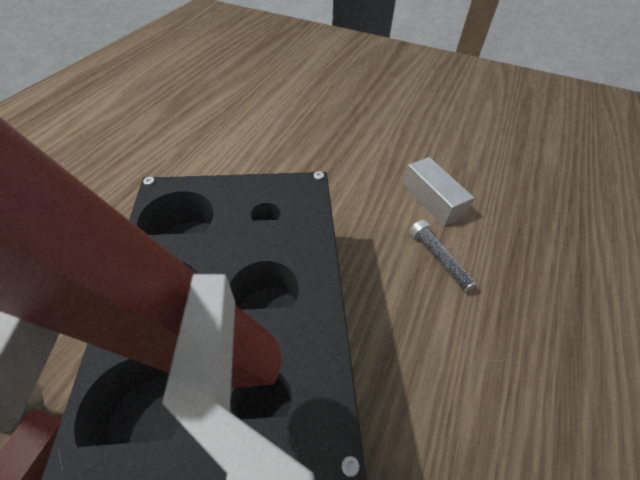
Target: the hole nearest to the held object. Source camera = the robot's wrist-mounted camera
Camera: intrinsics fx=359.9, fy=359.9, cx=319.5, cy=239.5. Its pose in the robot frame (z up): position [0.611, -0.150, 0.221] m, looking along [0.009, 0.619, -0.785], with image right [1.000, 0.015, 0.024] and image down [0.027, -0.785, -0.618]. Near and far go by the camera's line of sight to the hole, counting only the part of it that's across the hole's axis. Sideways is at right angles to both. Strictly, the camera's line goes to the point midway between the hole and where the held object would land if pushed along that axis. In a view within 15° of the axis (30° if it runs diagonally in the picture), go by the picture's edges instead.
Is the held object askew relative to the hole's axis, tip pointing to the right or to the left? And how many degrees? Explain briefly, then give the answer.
Tip at (245, 364)
50 mm back along its center line: (124, 297)
If it were straight, that would be at (208, 271)
The difference has a component of 90.4 px to the left
At about 5.82 px/mm, that's 90.4 / 5.82 = 15.5 mm
Its back end leans asin(15.5 / 50) = 18° that way, so its tip points to the right
Final answer: 18 deg right

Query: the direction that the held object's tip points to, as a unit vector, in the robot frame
[0.30, 0.09, -0.95]

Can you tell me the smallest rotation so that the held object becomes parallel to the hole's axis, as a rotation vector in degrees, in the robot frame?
[-5, 18, 0]

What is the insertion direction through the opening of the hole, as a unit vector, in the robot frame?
[0.00, 0.00, -1.00]

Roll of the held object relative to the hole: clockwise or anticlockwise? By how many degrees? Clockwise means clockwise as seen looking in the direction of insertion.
4 deg clockwise

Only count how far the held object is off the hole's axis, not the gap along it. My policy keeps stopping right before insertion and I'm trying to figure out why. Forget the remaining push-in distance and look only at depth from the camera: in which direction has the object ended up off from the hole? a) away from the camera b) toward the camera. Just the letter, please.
b

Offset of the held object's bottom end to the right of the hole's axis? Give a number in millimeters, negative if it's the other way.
-0.6
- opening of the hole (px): (261, 398)
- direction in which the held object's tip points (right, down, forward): [0.28, 0.52, 0.80]
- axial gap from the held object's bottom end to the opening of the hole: 43.0 mm
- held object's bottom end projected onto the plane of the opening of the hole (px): (260, 402)
